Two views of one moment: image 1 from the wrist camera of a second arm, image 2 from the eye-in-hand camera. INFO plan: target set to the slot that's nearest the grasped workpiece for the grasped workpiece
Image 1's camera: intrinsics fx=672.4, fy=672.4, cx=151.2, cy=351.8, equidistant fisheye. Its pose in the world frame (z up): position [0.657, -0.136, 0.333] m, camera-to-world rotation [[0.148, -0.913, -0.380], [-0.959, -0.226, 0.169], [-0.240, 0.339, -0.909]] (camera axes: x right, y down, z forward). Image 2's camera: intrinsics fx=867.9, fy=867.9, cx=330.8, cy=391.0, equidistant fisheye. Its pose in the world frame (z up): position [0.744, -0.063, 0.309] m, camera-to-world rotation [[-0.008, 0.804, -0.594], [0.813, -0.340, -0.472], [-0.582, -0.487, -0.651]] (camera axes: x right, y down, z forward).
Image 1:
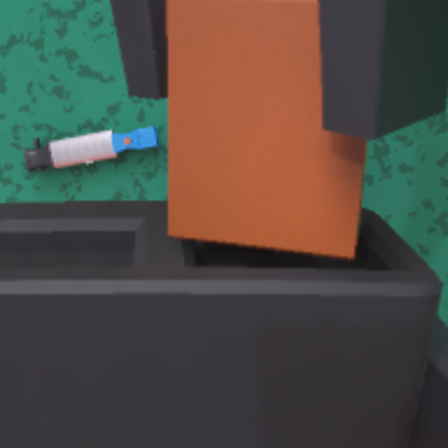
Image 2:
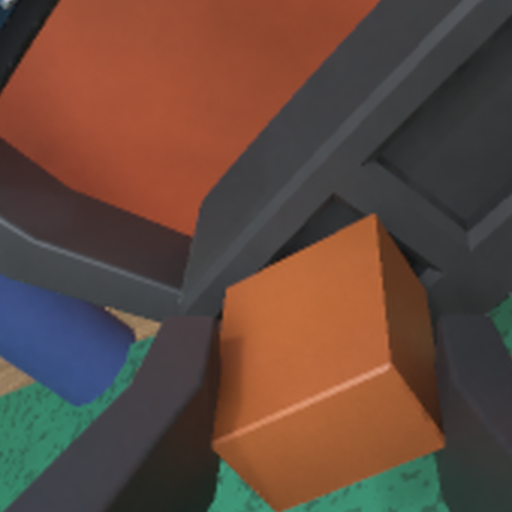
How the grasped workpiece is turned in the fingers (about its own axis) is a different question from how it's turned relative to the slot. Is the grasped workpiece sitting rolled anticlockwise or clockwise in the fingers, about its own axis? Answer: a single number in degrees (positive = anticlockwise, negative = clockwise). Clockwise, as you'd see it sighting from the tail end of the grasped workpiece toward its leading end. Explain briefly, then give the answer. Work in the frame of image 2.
Across its leading end, its midline runs from (258, 320) to (397, 252)
Square in the fingers, that would run from (244, 288) to (407, 287)
So it's rolled about 31° anticlockwise
Answer: 31
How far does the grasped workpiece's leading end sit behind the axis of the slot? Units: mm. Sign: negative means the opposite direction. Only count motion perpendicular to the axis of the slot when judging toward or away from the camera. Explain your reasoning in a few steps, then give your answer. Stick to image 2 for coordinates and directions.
Image 2: leading end at (325, 287), slot at (322, 300)
Image 1: leading end at (269, 232), slot at (288, 241)
Let g be the gap along the axis, d the offset away from image 2's camera, and s the offset to the right in image 2
s ≈ 0.6 mm
In image 2 it looks -2.3 mm out along the axis: 0.6 g + 0.8 d = -2.3
In image 1 it looks 1.3 mm out along the axis: 0.95 g + 0.25 d + 0.2 s = 1.3
Solving: g = 2.5 mm, d = -4.7 mm
Answer: -4.7
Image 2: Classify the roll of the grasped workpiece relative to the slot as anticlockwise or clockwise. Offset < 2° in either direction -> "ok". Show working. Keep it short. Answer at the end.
Across its leading end, its midline runs from (258, 320) to (397, 252)
Matched to the slot, that would run from (276, 336) to (380, 234)
So it's rolled about 19° clockwise
Answer: clockwise
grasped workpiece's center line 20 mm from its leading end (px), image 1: (274, 118)
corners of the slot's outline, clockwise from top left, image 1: (189, 220), (361, 225), (398, 266), (196, 262)
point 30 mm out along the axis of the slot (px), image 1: (299, 74)
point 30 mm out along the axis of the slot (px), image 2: (322, 413)
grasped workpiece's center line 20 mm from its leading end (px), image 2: (327, 359)
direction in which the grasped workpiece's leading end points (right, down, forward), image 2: [-0.01, -0.68, 0.73]
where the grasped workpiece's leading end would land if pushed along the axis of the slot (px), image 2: (325, 279)
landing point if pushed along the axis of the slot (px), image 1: (268, 245)
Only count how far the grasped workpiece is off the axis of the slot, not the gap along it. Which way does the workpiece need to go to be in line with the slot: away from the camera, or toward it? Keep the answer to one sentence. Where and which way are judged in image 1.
It needs to go away from the camera.
